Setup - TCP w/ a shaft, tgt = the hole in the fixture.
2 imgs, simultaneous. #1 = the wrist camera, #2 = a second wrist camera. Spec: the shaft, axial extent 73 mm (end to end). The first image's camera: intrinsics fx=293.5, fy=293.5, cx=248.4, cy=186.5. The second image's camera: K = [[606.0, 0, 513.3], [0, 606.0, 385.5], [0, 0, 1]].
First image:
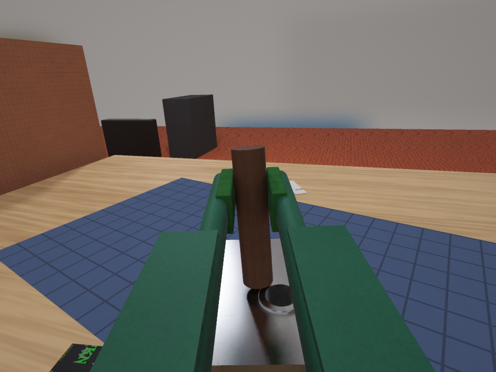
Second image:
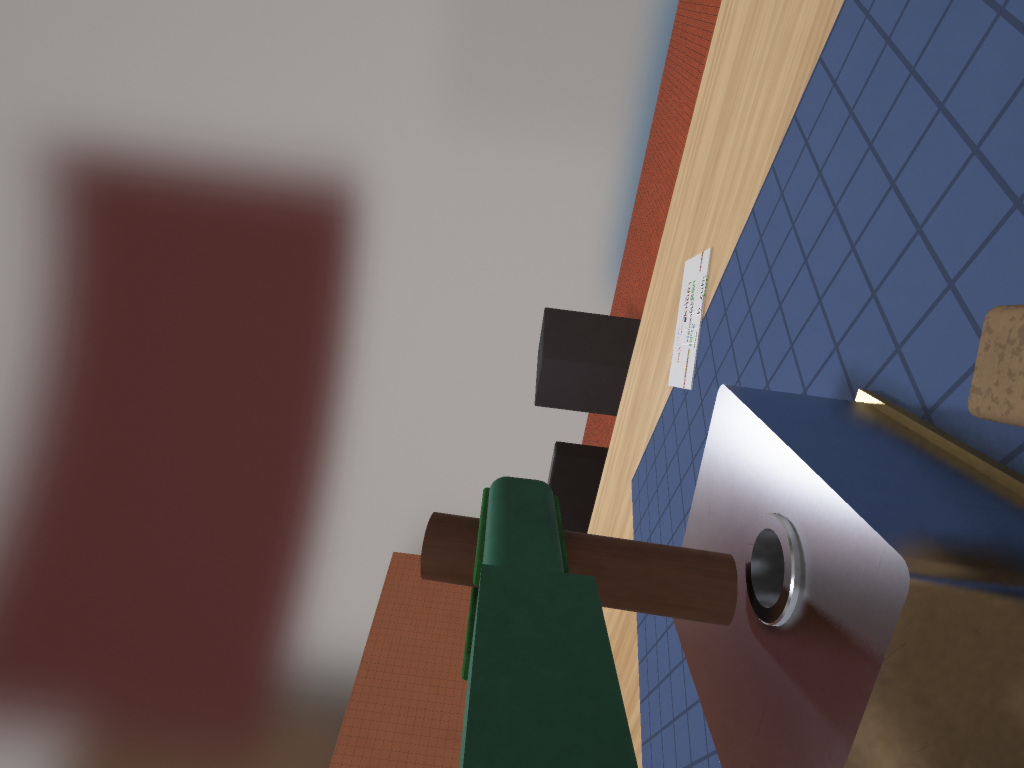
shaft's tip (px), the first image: [258, 280]
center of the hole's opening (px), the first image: [280, 294]
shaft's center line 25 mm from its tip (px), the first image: [254, 238]
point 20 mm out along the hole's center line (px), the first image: [280, 262]
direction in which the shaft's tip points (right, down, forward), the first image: [0.08, 0.96, 0.26]
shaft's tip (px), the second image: [727, 589]
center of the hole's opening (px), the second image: [766, 567]
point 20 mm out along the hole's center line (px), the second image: [676, 556]
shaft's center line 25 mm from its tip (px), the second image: [621, 573]
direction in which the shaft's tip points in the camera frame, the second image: [0.99, 0.12, -0.10]
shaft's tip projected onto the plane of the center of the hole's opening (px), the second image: [742, 591]
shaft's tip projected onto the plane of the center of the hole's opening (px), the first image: [258, 285]
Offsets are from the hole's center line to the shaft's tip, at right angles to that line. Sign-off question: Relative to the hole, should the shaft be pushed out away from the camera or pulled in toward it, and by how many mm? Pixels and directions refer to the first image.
In toward the camera, 7.5 mm
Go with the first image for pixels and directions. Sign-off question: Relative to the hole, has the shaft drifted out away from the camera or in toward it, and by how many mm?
Out away from the camera, 7.5 mm
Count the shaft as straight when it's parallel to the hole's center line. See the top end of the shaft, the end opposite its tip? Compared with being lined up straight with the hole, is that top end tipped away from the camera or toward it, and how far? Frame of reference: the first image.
Away from the camera, 6 degrees.
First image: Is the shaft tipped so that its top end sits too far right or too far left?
left
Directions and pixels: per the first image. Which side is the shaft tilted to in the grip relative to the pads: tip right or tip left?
right
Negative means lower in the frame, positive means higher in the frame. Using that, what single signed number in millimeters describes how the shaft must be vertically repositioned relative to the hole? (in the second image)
+5.9 mm
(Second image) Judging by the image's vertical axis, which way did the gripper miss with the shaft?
Down
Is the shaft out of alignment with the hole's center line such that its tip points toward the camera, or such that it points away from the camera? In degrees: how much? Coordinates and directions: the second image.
toward, 6°
